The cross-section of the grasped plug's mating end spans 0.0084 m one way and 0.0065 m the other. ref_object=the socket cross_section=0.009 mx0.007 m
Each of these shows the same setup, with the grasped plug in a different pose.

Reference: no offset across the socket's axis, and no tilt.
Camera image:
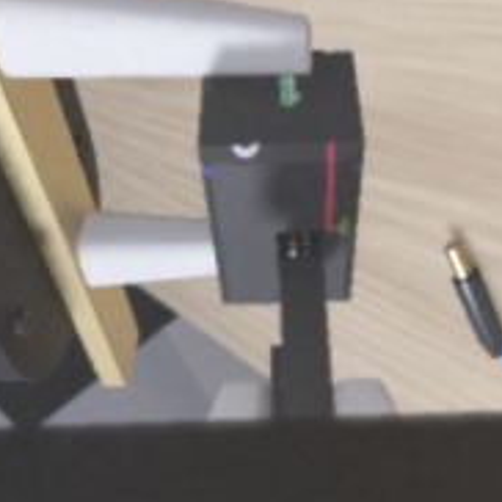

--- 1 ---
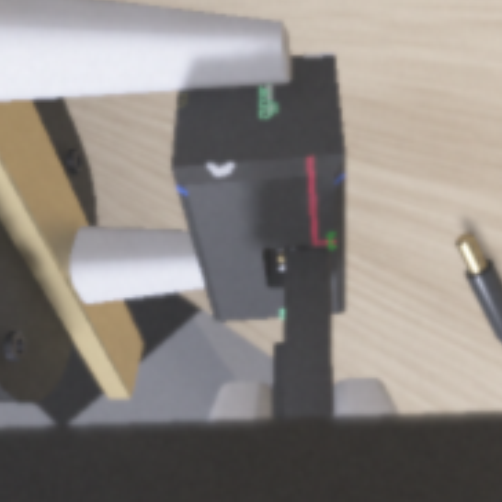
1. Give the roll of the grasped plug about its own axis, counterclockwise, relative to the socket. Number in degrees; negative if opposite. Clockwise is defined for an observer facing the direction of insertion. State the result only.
-2

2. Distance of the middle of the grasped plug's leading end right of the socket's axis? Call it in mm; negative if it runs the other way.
3

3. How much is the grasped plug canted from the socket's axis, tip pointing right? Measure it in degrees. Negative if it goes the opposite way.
3

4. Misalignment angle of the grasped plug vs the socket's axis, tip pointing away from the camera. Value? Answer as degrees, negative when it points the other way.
-7

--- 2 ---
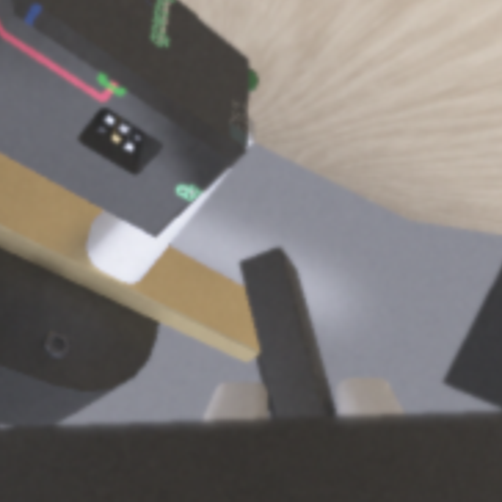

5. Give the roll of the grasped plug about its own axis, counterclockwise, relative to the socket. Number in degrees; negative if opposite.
-28

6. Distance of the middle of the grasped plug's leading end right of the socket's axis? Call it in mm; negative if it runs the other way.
21

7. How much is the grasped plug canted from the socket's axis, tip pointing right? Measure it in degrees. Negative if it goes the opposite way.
-14

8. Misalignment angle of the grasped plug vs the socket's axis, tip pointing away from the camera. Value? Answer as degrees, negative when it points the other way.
-9

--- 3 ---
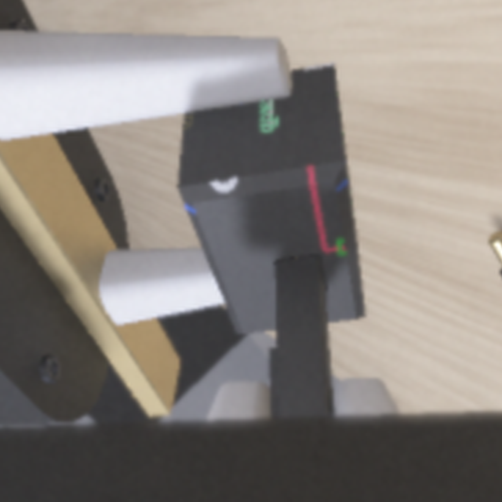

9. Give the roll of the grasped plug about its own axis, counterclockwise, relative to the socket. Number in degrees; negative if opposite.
0

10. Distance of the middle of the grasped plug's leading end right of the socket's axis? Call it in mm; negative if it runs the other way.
0

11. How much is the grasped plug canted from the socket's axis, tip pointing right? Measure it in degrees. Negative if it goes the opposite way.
0

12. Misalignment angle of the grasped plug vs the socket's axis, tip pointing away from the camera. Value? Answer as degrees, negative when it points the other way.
0

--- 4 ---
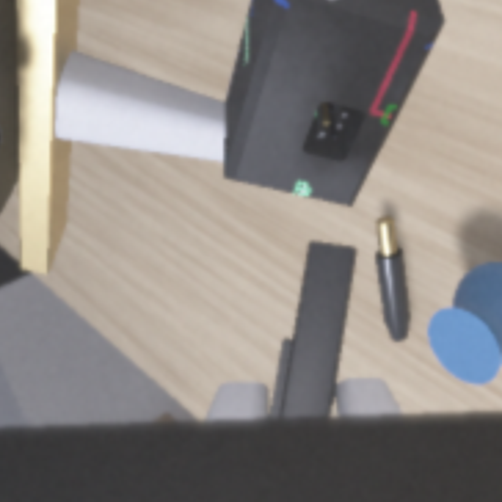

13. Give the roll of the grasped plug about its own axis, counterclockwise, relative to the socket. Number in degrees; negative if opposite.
18

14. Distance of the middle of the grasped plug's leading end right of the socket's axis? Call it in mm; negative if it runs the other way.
-2

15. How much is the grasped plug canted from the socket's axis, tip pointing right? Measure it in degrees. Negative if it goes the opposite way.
14

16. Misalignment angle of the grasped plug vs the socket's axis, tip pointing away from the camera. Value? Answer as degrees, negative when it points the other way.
-23

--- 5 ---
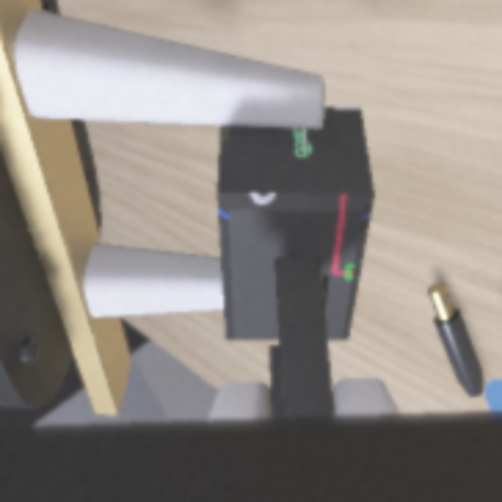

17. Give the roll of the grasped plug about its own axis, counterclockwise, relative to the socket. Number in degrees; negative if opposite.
3

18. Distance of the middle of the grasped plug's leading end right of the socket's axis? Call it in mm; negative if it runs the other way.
-1

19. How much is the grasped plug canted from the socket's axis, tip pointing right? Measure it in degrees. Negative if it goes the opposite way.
-1

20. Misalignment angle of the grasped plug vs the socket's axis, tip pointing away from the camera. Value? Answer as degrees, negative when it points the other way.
-5

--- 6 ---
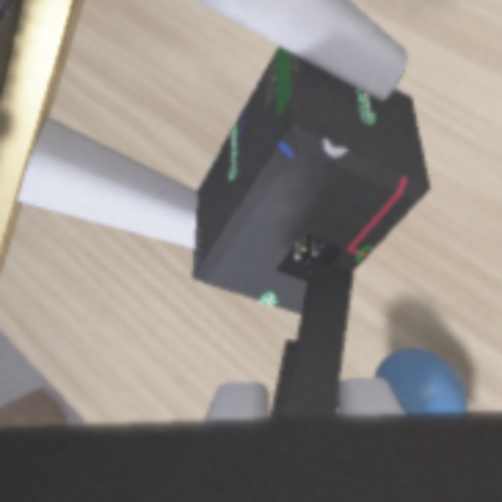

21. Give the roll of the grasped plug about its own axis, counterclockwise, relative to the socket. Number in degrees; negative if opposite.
22

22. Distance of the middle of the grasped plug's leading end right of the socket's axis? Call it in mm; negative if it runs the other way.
3

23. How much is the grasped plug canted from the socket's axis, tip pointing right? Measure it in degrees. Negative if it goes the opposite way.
10

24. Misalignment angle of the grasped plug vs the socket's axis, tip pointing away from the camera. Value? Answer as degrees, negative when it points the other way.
7

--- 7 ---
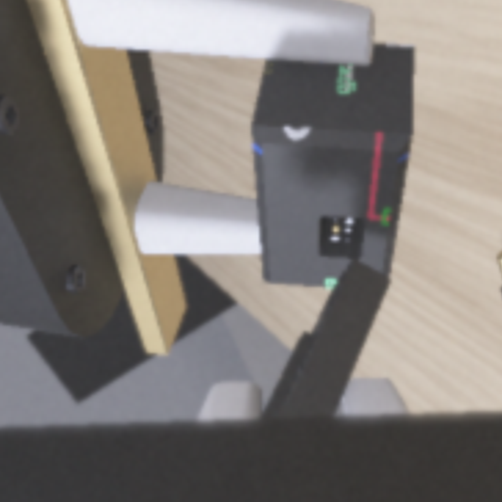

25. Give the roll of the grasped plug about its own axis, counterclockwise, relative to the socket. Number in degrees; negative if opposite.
-20

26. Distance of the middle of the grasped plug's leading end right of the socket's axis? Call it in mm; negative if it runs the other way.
4

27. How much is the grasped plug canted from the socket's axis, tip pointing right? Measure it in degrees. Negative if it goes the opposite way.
16

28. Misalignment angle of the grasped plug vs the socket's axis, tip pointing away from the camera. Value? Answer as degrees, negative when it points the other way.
0
